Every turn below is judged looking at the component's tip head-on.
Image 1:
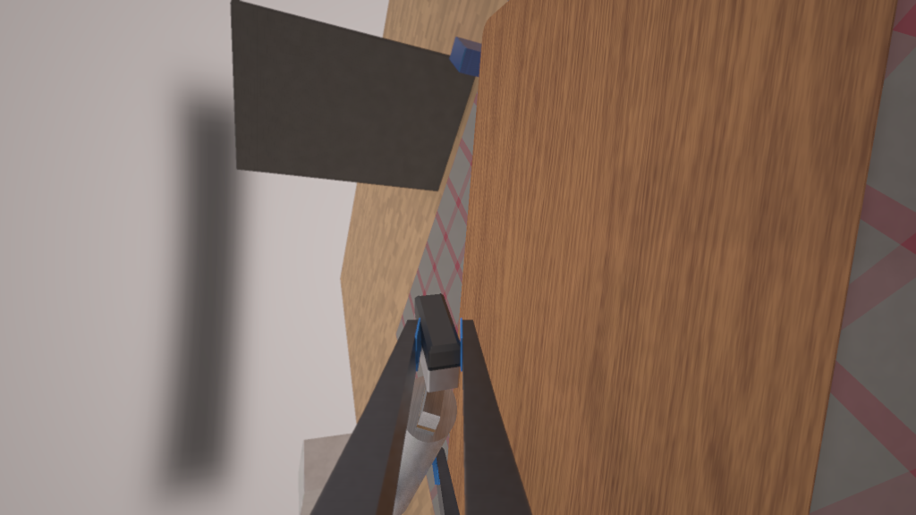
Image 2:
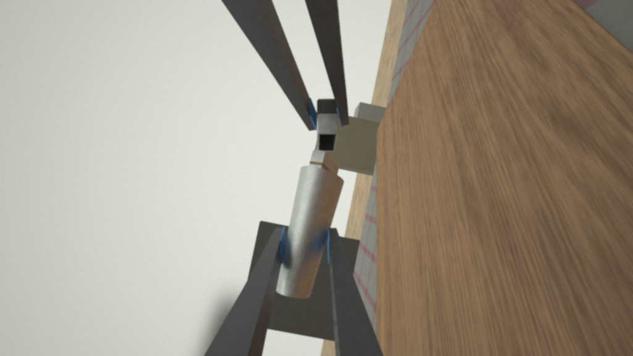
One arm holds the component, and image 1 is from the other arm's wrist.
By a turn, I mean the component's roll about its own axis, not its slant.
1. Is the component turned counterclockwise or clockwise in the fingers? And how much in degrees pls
20° clockwise
